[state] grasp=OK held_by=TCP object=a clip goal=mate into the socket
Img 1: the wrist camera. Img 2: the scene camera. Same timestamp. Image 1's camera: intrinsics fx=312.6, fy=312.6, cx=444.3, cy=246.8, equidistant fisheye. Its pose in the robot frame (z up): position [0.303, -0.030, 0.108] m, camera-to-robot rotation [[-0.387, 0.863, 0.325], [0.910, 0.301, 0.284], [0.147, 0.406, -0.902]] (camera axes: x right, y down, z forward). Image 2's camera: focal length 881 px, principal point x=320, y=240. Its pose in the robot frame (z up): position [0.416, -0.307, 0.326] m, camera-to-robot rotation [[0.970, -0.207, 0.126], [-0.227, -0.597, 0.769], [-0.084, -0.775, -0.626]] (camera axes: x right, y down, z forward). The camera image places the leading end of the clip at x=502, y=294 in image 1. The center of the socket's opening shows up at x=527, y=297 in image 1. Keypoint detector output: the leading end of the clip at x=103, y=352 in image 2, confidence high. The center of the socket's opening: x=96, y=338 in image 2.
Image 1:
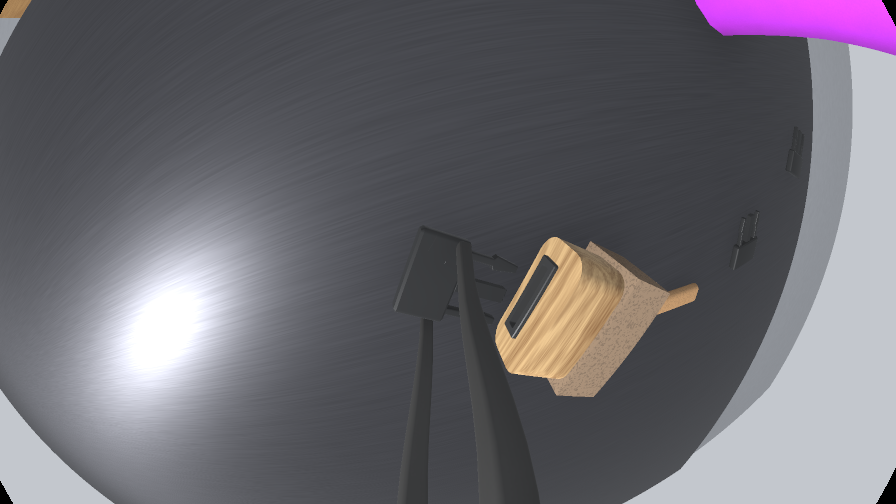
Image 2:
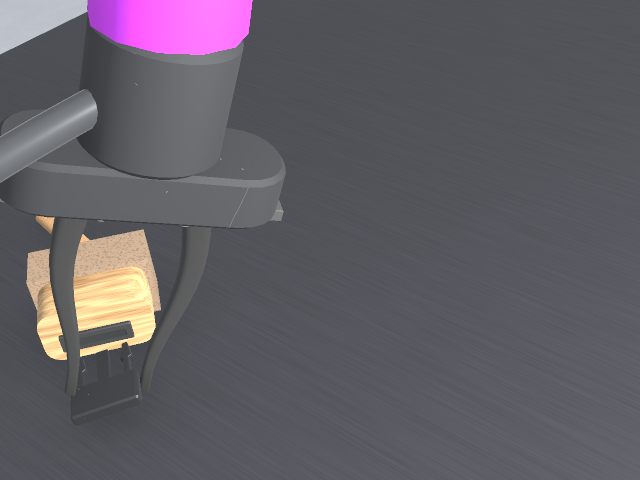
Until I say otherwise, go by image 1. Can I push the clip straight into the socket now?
Not yet. Turn the clip 8° clockwise, as seen from its rear end. Move the clip 1.9 mm toward the top of the picture and 2.0 mm to the near side. Then guide it straight in.
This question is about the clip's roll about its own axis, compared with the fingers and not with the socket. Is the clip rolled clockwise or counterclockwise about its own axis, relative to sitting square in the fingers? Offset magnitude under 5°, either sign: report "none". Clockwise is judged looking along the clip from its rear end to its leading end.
Counterclockwise
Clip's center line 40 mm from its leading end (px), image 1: x=411, y=270
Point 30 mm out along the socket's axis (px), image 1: x=465, y=278
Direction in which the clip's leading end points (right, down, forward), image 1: [0.91, 0.28, 0.31]
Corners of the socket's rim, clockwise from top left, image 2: x=65, y=341, x=125, y=328, x=127, y=334, x=68, y=347
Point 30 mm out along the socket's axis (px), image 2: x=98, y=379
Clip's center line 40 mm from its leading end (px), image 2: x=106, y=408
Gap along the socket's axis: 10.9 mm
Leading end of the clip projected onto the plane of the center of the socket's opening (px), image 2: x=102, y=338
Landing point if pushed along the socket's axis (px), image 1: x=524, y=300
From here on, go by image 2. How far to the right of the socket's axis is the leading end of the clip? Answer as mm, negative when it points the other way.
2.7
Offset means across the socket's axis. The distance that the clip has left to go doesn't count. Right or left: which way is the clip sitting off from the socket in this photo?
right
